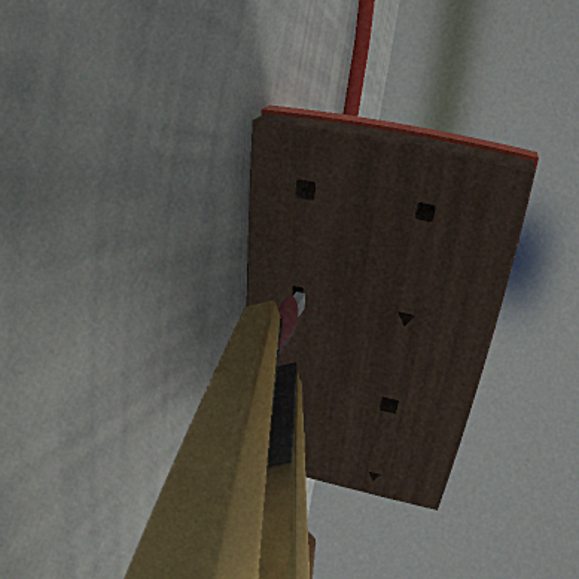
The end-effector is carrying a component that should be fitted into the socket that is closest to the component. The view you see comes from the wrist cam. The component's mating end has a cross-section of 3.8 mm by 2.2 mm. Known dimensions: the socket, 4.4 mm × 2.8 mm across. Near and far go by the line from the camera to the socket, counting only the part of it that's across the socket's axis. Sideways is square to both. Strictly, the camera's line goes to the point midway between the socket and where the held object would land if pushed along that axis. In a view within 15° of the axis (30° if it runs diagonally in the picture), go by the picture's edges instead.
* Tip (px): [300, 299]
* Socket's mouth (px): [297, 294]
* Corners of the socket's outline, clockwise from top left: [292, 285], [303, 287], [302, 303], [291, 301]
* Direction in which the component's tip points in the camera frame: [0.29, -0.56, 0.78]
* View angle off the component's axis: 34 degrees
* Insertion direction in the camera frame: [0.27, -0.56, 0.78]
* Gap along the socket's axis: 10.6 mm
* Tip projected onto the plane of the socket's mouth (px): [313, 279]
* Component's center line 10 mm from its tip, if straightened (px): [286, 321]

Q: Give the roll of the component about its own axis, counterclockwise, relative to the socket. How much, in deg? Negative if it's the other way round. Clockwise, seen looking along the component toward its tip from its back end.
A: 1

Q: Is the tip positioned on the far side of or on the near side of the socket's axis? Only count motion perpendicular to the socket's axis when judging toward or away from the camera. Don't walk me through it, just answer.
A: Near side

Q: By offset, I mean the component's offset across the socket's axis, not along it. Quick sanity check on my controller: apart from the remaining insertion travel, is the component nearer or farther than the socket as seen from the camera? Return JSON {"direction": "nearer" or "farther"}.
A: {"direction": "nearer"}

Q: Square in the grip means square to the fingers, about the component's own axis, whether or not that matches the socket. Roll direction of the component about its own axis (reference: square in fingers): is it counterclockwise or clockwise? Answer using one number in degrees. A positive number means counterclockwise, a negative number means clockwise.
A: -19

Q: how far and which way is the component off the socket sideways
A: 1.3 mm right

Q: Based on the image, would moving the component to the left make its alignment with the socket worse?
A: No

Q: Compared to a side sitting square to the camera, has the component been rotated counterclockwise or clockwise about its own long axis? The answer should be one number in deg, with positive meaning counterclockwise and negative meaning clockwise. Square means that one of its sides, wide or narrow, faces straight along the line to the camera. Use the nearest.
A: 27
